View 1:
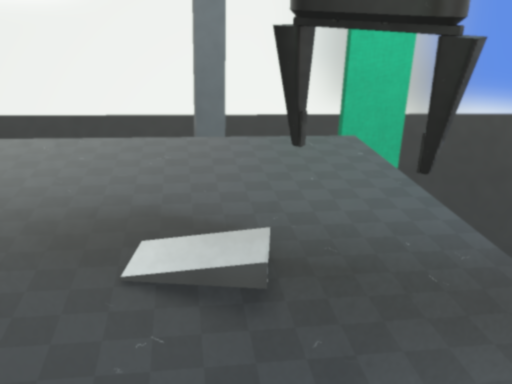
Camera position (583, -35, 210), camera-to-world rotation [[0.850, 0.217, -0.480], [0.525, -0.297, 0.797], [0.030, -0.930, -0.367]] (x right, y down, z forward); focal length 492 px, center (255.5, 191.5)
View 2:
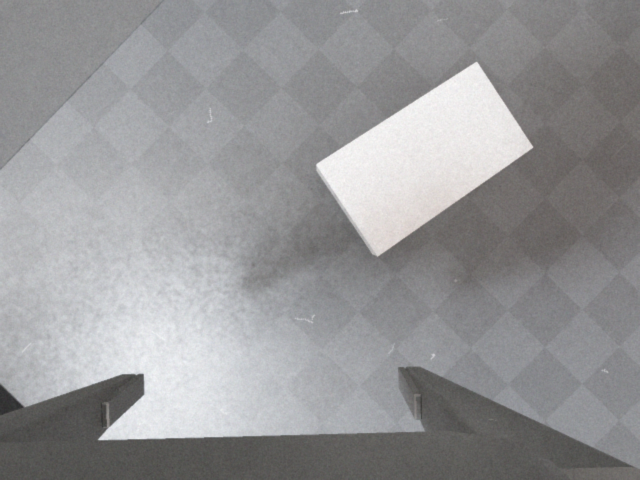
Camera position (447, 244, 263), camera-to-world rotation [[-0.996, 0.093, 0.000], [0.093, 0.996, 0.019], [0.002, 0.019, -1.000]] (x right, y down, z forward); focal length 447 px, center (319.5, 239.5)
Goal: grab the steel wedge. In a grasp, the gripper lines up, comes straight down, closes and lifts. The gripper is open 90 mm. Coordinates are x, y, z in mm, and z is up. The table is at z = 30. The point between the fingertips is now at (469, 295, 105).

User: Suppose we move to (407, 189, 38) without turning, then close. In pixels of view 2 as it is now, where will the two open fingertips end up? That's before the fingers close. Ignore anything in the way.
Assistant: (300, 117) and (480, 113)

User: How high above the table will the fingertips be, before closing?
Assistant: 8 mm

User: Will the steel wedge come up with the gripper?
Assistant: No

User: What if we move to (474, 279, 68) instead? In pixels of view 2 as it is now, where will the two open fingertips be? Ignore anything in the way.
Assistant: (164, 320) and (370, 314)

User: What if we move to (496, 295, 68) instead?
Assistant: (116, 361) and (322, 355)

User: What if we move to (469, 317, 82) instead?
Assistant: (171, 418) and (393, 412)

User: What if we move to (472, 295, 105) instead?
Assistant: (138, 384) and (391, 377)

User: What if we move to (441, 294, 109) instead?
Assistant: (222, 378) and (482, 372)

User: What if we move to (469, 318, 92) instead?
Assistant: (163, 433) and (397, 427)

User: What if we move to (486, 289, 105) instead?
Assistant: (97, 372) and (350, 365)
